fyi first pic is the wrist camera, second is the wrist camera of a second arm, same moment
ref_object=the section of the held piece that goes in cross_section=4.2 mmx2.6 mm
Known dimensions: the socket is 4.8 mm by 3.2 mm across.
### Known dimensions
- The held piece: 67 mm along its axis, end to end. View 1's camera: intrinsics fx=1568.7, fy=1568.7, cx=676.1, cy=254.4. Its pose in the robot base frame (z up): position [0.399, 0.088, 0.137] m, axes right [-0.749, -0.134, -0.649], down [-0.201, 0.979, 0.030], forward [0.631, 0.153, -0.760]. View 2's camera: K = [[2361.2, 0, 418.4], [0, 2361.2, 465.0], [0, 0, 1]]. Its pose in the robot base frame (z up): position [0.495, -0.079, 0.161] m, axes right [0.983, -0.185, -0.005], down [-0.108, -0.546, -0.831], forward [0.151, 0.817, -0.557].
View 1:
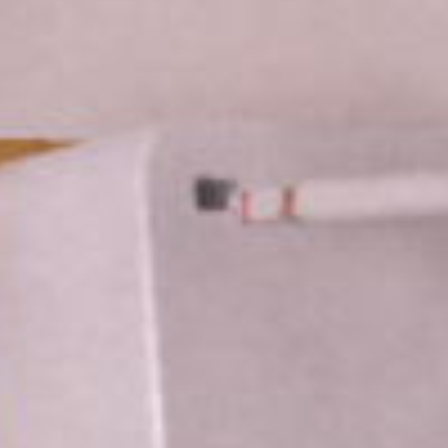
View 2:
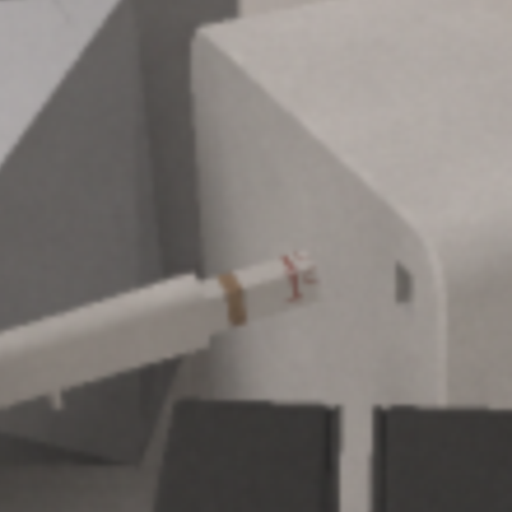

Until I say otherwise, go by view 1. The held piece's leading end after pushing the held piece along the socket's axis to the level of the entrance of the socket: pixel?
x=195, y=218

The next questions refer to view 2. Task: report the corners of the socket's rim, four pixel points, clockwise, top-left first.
x=395, y=260, x=411, y=275, x=411, y=319, x=396, y=304

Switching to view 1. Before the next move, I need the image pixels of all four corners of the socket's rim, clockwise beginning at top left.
x=194, y=177, x=237, y=178, x=239, y=211, x=196, y=211

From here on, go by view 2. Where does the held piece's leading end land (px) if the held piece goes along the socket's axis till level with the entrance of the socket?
x=392, y=255

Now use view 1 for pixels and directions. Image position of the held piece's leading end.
x=246, y=209

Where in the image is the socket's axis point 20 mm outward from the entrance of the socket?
x=345, y=170

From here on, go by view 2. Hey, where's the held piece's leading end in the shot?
x=312, y=275

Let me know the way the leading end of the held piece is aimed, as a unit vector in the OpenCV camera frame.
[0.91, -0.30, 0.28]

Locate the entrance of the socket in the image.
x=403, y=289

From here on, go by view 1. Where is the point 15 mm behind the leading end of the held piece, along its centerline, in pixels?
x=359, y=202

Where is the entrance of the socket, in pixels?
x=217, y=194

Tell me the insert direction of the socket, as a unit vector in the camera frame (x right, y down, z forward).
[-0.76, 0.08, 0.65]

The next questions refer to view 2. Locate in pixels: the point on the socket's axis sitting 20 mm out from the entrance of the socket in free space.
x=208, y=340

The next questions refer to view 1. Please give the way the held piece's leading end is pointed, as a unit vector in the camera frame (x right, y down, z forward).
[-0.82, 0.03, 0.58]

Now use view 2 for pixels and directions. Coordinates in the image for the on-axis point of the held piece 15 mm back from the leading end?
x=161, y=321

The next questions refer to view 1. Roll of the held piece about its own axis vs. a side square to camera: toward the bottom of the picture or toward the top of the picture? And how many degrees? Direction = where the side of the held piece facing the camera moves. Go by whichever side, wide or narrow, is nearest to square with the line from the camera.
Unclear from this view: somewhere between 26.0° up and 3.0° down. I'd look again from closer, or from another side.

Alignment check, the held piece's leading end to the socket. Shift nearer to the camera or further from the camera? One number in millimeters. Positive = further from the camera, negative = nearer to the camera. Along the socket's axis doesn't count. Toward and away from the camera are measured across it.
2.9

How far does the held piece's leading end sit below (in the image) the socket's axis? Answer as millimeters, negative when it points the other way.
1.9

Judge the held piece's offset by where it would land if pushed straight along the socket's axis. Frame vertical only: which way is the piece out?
Toward the bottom

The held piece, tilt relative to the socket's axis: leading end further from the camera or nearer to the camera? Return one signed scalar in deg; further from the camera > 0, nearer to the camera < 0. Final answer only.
-4.8

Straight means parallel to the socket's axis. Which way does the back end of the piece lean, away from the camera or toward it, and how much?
Away from the camera, 4.8 degrees.

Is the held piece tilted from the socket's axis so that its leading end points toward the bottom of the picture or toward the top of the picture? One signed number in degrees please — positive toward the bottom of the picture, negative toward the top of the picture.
-4.1

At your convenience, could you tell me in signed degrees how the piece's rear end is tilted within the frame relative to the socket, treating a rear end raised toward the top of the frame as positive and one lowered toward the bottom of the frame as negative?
-4.1°

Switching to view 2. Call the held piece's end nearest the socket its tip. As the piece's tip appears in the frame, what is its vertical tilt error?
Tip tilted up

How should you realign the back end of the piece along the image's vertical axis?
Tilt it up
